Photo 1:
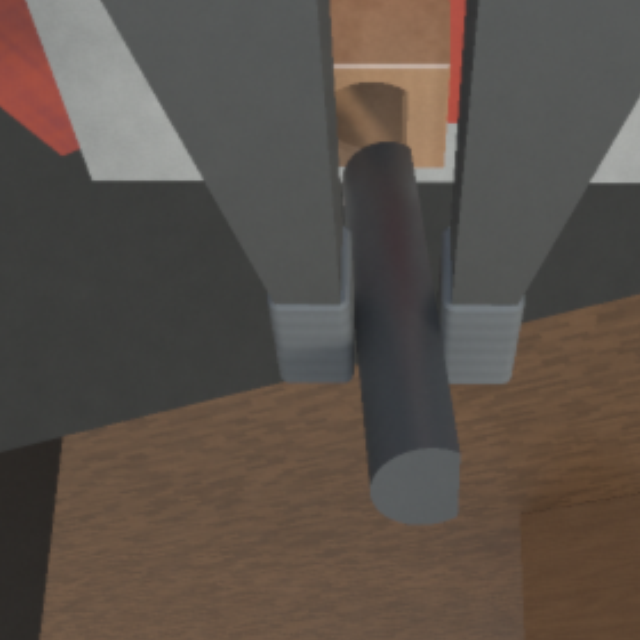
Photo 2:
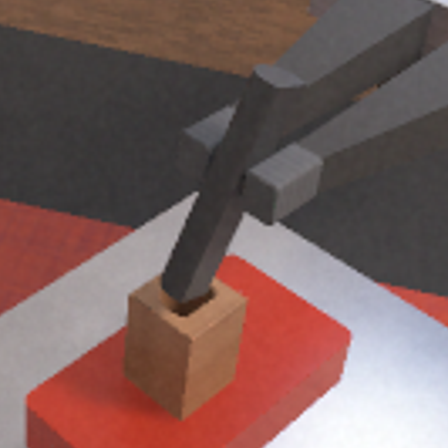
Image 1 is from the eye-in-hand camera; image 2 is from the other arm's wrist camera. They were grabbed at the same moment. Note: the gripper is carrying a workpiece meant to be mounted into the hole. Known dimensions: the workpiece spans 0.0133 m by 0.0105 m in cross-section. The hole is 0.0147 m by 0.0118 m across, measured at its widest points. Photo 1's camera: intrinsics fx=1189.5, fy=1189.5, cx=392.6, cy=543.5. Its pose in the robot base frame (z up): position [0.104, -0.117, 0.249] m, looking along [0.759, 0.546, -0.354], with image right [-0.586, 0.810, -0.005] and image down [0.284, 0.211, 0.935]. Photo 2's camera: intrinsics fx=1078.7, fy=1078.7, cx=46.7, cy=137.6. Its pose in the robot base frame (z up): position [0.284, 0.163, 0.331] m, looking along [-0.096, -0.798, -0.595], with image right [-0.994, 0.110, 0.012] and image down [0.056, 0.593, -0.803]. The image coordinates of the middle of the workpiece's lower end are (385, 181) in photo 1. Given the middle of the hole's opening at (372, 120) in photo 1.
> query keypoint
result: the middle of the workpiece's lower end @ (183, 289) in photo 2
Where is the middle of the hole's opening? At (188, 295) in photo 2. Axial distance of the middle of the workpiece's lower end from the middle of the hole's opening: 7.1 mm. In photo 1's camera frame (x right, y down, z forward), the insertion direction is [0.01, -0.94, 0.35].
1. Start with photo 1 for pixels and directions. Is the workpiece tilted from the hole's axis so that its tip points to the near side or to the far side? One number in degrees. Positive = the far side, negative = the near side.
+19

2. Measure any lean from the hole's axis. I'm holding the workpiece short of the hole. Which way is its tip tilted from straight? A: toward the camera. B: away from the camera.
B

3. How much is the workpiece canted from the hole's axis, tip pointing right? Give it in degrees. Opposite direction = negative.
-5

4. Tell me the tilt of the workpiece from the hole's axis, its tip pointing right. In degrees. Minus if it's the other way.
-5

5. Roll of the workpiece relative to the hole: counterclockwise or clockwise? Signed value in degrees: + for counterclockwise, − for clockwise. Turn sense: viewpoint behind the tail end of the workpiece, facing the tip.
0

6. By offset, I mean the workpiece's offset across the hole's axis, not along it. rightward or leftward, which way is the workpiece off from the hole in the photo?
rightward

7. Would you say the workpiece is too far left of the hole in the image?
No

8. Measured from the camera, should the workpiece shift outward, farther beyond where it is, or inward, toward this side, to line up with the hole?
Inward
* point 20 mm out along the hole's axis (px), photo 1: (370, 234)
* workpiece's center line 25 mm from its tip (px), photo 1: (399, 286)
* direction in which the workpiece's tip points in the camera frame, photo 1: [-0.08, -0.77, 0.63]
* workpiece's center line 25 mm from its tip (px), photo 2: (220, 210)
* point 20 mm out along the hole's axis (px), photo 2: (195, 239)
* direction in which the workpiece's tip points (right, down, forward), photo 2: [-0.31, 0.85, 0.44]
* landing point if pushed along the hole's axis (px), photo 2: (181, 308)
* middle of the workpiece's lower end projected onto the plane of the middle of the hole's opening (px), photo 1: (385, 142)

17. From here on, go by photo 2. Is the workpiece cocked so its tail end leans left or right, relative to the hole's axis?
right

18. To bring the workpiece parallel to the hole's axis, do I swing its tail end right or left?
left
